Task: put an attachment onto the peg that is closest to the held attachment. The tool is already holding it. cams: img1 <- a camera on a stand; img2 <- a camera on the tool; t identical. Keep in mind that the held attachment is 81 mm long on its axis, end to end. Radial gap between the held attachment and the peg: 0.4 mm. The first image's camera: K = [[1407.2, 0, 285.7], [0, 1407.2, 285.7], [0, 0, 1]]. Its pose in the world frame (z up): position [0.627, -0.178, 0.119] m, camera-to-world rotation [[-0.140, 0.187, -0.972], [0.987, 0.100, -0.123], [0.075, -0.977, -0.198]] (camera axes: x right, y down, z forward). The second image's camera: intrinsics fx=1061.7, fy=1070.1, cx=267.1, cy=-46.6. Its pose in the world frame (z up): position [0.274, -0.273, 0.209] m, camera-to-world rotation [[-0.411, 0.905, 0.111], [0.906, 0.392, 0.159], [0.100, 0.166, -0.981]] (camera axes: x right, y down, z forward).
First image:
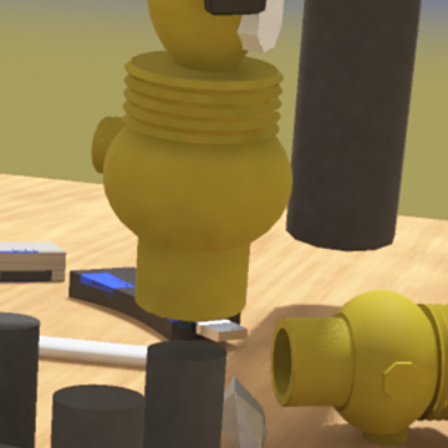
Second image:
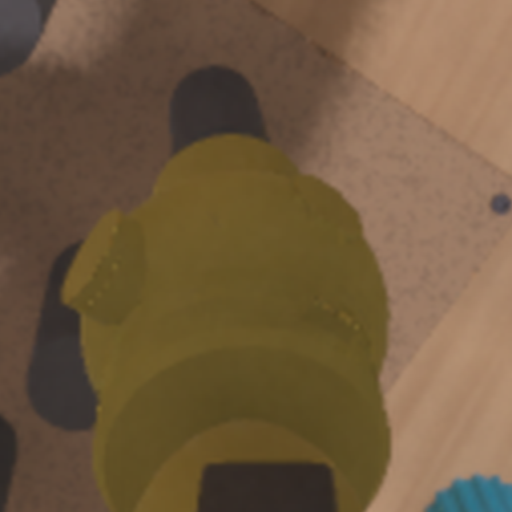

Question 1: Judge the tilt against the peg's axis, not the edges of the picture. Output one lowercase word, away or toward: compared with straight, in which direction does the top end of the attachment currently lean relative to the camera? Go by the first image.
toward
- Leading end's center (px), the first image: [190, 301]
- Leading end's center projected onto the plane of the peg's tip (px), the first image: [187, 350]
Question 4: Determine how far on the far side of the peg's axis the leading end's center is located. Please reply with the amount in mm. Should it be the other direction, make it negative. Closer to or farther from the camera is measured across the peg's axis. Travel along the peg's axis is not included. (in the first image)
0
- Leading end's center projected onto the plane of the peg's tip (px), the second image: [225, 177]
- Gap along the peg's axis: 11 mm
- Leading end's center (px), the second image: [230, 204]
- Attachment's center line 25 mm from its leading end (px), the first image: [197, 192]
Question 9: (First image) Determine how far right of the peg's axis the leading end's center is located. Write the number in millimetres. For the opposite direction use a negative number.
0
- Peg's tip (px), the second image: [225, 177]
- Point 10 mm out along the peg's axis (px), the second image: [229, 201]
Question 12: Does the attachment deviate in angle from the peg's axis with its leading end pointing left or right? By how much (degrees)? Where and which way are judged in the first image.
0°
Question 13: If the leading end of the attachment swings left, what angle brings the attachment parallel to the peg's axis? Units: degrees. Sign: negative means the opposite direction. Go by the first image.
0
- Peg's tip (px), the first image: [186, 350]
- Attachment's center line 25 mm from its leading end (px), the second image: [235, 305]
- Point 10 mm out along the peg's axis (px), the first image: [189, 306]
